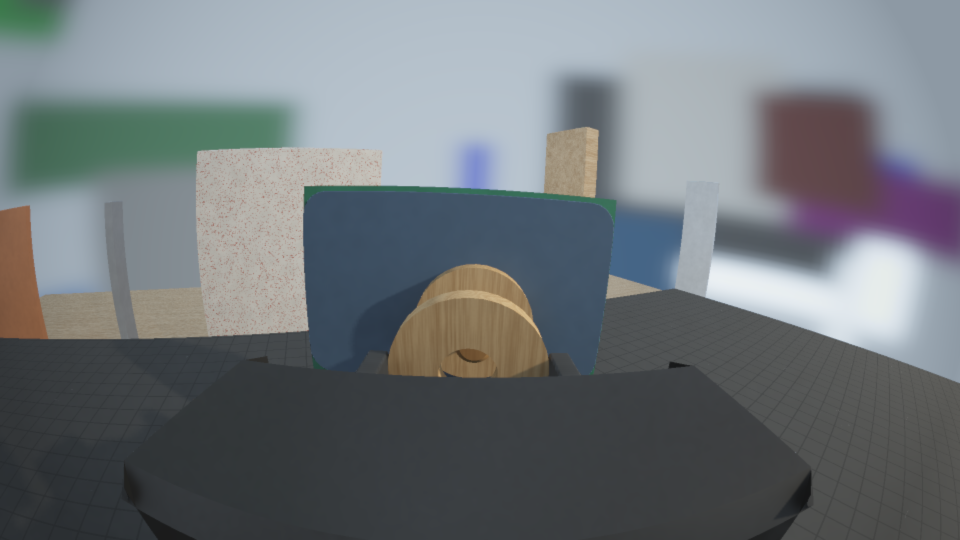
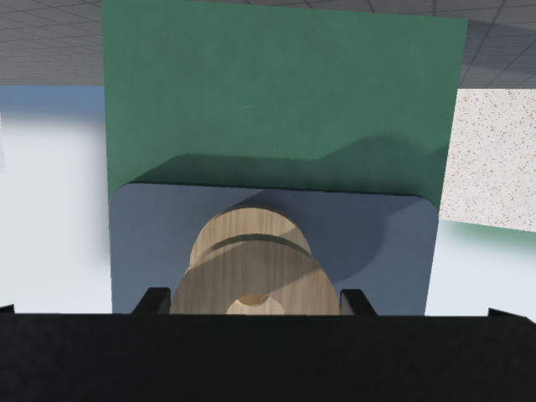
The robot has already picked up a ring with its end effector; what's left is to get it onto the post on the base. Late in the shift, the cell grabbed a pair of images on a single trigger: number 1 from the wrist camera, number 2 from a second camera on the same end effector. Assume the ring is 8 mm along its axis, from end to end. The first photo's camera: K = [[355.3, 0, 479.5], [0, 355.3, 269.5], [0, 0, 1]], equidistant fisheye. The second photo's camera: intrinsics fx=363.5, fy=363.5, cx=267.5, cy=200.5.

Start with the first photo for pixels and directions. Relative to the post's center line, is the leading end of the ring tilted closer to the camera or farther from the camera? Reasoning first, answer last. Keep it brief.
Leading end at x=468, y=362
10 mm back along its center line: x=468, y=377
If it were straight, that would be at x=468, y=376
The difference has a component of 0.9 px farther from the camera
At about 2.7 px/mm, that's 0.9 / 2.7 = 0.3 mm
Its back end leans asin(0.3 / 10) = 2° that way, so its leading end points closer to the camera
So: Closer
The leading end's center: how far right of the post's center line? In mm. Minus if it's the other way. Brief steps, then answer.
Leading end at x=468, y=362, post at x=474, y=347
Gap along the axis ≈ 14.0 mm
Pushed straight on, it lands at x=468, y=346
Its miss has a component of 5.4 px left
Scale that way ≈ 2.62 px/mm
Offset = 5.4 / 2.62 = 2.1 mm
So: -2.1
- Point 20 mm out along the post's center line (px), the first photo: x=474, y=371
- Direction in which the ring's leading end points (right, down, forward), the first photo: [-0.01, -0.23, 0.97]
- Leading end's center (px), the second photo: x=255, y=310
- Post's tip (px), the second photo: x=250, y=291
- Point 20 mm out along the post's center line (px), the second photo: x=248, y=319
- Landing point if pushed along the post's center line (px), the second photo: x=255, y=291
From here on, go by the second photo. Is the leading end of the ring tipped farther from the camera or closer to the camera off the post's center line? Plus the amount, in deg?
Farther, 2°
